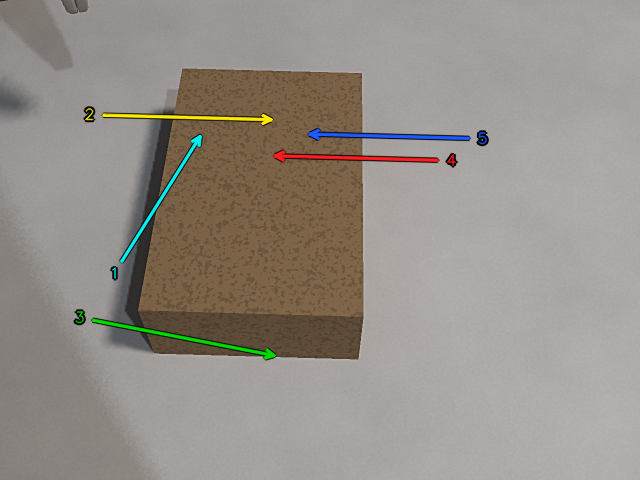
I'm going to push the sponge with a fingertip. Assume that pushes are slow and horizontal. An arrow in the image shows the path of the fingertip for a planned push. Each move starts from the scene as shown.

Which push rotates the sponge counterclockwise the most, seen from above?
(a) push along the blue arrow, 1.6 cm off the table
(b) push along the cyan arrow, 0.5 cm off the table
(a)

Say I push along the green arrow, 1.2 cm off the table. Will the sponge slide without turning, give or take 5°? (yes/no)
no

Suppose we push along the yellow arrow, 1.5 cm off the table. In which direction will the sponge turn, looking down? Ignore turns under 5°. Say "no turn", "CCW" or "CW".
CW
